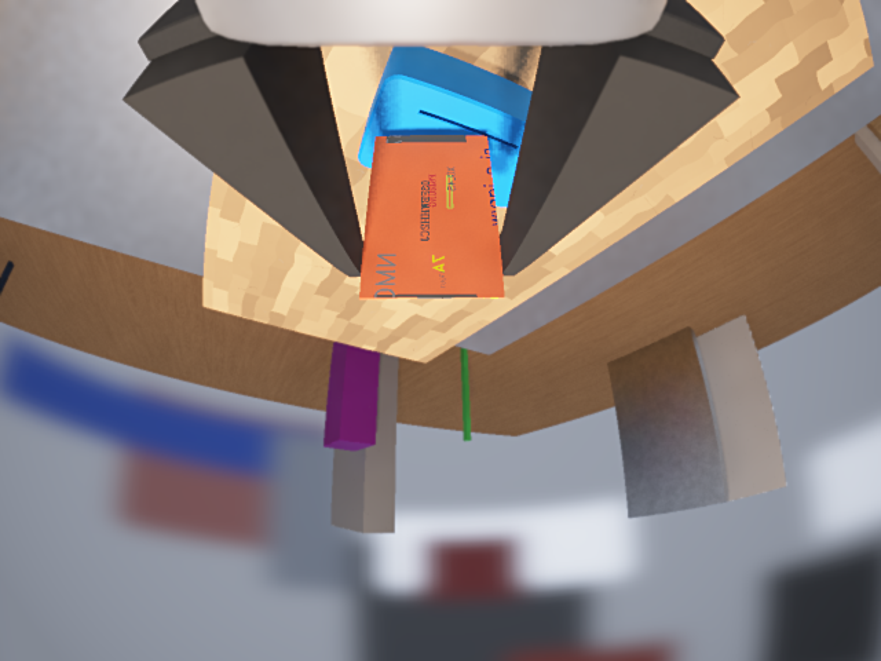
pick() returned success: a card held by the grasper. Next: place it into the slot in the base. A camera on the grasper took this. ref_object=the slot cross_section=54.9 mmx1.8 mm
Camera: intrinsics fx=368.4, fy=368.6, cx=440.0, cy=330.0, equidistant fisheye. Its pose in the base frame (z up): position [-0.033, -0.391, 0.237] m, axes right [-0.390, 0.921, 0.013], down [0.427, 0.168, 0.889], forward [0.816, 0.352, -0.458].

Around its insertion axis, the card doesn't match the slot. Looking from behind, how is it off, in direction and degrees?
Counter-clockwise by 22°

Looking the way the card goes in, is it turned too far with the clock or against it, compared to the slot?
Against it

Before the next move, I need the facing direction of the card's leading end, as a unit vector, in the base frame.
[-0.16, -0.07, -0.98]

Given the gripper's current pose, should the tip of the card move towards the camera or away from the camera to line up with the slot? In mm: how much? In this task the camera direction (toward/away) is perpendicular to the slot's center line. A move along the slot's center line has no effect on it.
Away, 3 mm

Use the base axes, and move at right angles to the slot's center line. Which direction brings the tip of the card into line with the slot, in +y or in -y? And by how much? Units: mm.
+y, 19 mm

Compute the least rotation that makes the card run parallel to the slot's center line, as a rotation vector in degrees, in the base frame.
[4, -9, 0]

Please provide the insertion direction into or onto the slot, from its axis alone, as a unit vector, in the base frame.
[0.00, 0.00, -1.00]

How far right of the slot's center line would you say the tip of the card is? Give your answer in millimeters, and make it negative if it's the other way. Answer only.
-20

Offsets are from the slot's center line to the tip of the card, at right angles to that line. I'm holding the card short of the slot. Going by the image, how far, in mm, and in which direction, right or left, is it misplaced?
20 mm, left

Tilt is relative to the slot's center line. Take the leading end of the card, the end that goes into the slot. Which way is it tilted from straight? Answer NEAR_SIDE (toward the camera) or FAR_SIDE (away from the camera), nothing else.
NEAR_SIDE

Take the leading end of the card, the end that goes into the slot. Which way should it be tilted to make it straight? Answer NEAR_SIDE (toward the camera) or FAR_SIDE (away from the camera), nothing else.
FAR_SIDE

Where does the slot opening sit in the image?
[471, 129]

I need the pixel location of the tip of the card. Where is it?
[431, 135]

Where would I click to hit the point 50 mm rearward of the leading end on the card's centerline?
[431, 217]

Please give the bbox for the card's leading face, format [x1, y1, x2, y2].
[378, 135, 484, 137]

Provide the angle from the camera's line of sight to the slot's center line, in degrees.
32°

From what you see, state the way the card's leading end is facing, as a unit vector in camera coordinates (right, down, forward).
[-0.02, -0.95, 0.30]

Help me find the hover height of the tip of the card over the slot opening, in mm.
7 mm

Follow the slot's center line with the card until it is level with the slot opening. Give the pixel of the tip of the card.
[431, 127]
